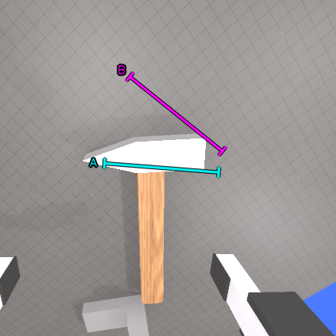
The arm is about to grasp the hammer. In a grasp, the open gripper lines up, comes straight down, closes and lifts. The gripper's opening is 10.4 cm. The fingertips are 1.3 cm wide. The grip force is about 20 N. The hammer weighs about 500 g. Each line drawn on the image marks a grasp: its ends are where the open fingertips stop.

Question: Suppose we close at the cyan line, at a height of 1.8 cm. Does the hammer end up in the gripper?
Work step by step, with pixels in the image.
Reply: Open fingertips: [104, 163] and [218, 172]
Way in: a finger hits the hammer at [103, 165].
Answer: No.
